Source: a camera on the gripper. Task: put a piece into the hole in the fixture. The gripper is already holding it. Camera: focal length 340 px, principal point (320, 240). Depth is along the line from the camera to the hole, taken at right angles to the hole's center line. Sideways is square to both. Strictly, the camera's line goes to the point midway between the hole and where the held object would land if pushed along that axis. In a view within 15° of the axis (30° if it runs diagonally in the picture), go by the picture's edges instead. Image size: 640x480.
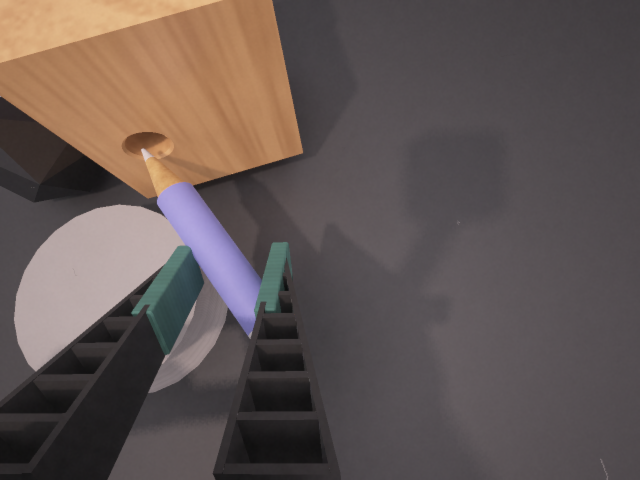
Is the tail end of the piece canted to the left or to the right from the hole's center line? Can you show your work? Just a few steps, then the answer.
Leading end at (143, 149)
50 mm back along its center line: (210, 244)
If it were straight, that would be at (162, 266)
The difference has a component of 50.0 px to the right
At about 2.92 px/mm, that's 50.0 / 2.92 = 17.1 mm
Its tail end leans asin(17.1 / 50) = 20° that way, so its leading end points to the left
So: Right
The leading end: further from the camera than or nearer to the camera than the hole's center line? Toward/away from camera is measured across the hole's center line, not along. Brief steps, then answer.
Leading end at (143, 149), hole at (148, 146)
Gap along the axis ≈ 0.4 mm
Pushed straight in, it lands at (142, 148)
Its miss has a component of 1.9 px further from the camera
Scale that way ≈ 1.49 px/mm
Offset = 1.9 / 1.49 = 1.3 mm
So: Further
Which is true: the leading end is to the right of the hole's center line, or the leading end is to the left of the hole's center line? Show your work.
Leading end at (143, 149), hole at (148, 146)
Gap along the axis ≈ 0.4 mm
Pushed straight in, it lands at (142, 148)
Its miss has a component of 6.0 px to the left
Scale that way ≈ 2.76 px/mm
Offset = 6.0 / 2.76 = 2.2 mm
So: Left
